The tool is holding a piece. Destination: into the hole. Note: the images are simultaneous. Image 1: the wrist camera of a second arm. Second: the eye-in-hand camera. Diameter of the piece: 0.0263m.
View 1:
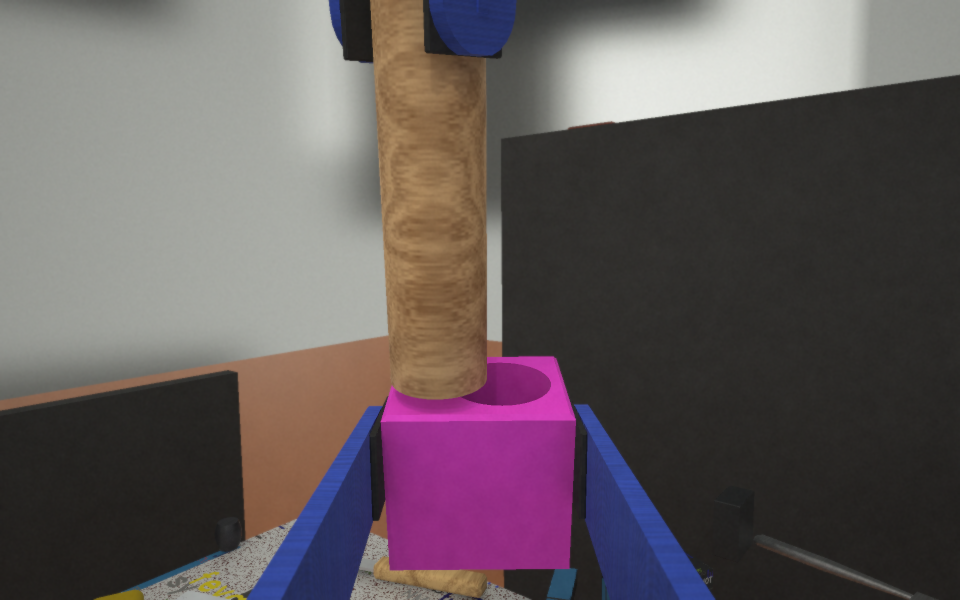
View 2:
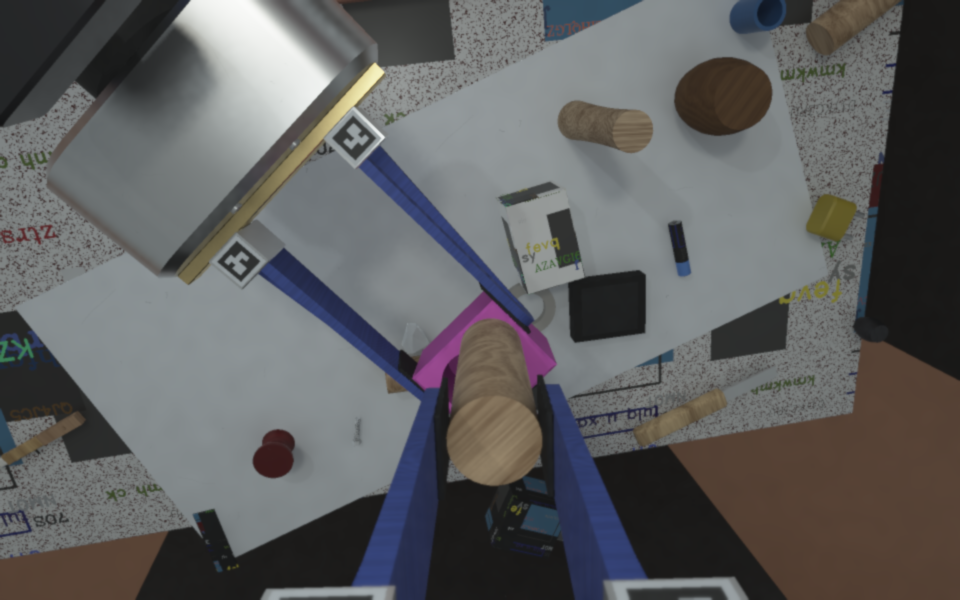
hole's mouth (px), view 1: x=500, y=382
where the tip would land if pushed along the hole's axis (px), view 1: x=439, y=393
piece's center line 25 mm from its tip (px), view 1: x=436, y=290
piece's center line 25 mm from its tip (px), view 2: x=491, y=365
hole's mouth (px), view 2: x=474, y=382
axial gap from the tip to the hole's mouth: 5 mm
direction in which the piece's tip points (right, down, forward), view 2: [0.01, -0.19, 0.98]
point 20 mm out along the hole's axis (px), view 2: x=473, y=397
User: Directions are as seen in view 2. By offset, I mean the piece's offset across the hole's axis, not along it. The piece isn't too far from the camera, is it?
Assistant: No, it isn't.
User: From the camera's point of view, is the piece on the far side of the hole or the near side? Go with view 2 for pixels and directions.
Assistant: The near side
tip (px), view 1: x=439, y=377
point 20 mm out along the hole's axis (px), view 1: x=500, y=316
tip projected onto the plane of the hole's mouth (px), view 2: x=490, y=345
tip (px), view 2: x=491, y=348
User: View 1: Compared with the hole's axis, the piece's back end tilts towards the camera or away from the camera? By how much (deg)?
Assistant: 0.0°
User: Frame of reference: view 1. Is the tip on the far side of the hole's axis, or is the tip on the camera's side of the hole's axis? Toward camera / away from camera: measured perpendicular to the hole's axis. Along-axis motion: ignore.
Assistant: camera's side
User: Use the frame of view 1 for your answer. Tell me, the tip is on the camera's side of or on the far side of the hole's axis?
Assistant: camera's side
